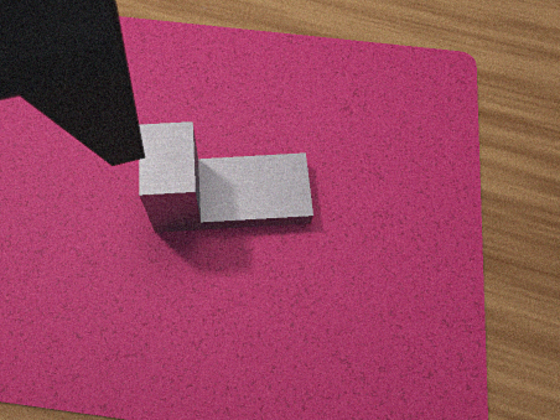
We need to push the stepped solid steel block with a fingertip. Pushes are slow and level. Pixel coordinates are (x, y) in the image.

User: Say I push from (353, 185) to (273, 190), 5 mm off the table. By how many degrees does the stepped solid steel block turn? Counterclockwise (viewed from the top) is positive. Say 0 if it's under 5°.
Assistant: 0
